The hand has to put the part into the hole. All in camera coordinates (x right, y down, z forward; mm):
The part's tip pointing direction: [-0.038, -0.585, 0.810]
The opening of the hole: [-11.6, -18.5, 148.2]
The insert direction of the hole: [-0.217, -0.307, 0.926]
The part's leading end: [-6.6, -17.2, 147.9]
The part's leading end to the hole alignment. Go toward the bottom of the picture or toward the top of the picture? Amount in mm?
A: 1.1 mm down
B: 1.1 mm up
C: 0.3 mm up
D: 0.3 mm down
B
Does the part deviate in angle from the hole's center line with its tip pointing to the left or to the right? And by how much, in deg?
right, 10°
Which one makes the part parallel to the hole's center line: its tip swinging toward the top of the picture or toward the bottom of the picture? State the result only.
down
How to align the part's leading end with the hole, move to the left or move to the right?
left
